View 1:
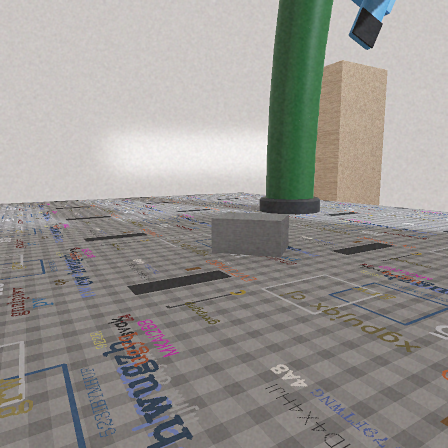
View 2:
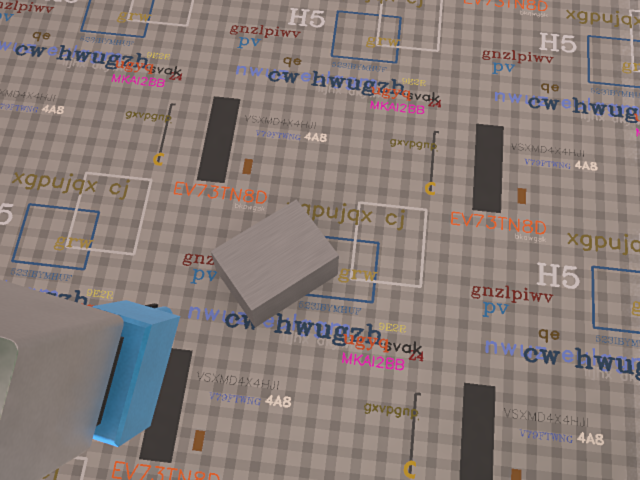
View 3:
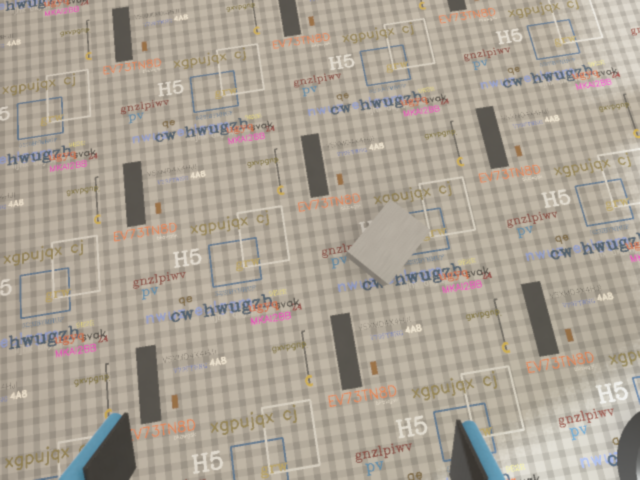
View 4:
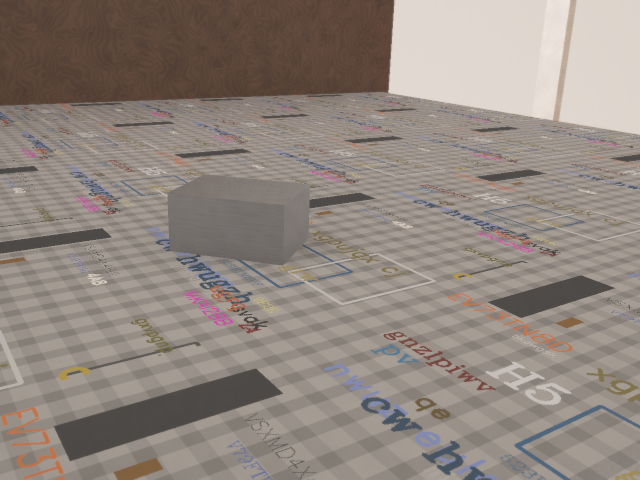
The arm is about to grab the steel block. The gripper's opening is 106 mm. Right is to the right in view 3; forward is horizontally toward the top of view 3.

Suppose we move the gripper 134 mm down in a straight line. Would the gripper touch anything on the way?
No
